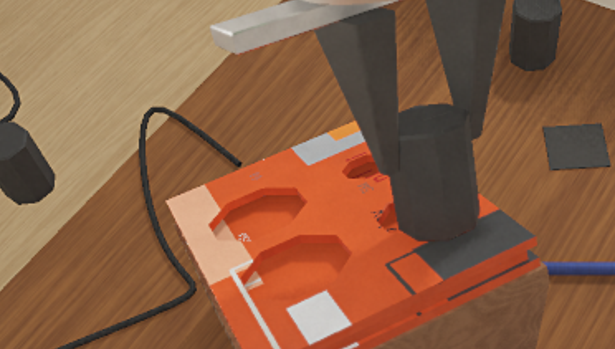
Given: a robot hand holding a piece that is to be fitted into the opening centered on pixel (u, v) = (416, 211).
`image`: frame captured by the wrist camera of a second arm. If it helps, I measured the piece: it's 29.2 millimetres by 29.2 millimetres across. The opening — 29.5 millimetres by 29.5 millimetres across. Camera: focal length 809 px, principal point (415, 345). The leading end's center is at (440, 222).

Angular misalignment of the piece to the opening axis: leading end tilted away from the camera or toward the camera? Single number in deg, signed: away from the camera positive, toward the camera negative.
-3.1

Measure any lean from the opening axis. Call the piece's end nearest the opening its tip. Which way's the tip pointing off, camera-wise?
Toward the camera.

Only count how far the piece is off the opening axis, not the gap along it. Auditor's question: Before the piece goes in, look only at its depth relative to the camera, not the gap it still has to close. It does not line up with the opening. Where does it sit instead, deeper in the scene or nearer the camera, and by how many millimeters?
Nearer the camera, 18 mm

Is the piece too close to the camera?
Yes.

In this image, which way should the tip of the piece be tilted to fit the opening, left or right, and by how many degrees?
Right, 4.4 degrees

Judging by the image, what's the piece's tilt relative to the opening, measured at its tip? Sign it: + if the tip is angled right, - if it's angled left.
-4.4°

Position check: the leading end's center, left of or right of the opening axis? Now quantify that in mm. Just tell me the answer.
right, 8 mm
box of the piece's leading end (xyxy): [403, 205, 477, 241]
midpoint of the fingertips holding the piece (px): (432, 155)
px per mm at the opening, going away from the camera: 1.3
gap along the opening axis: 3 mm
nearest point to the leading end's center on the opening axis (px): (414, 204)
